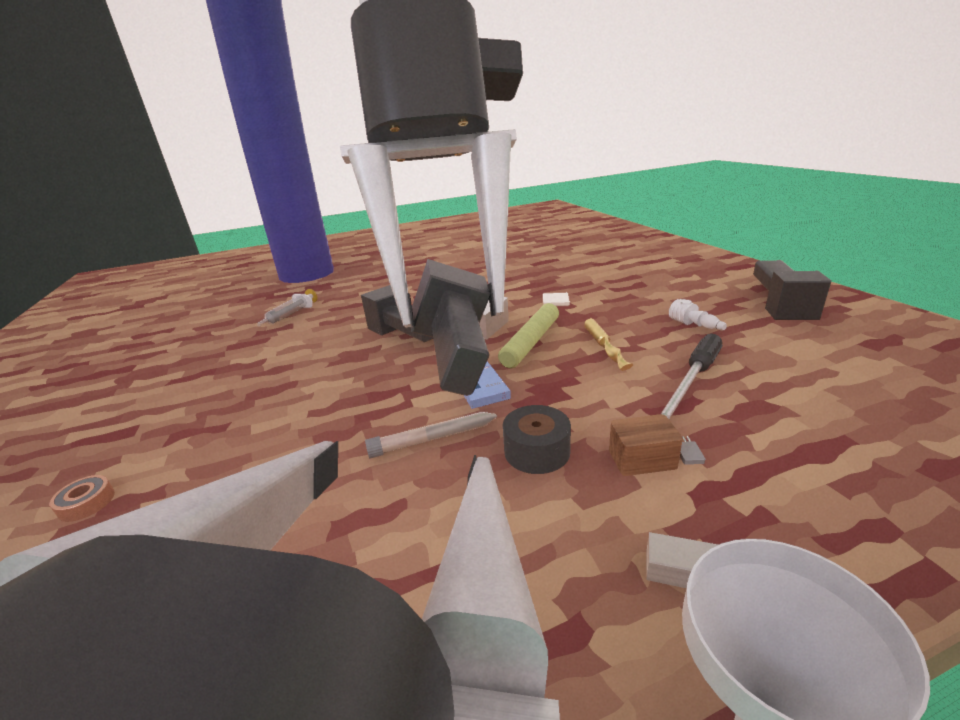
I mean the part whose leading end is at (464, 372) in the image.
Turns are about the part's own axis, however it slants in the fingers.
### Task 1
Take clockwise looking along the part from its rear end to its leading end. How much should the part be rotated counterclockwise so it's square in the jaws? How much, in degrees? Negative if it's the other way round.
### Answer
-25
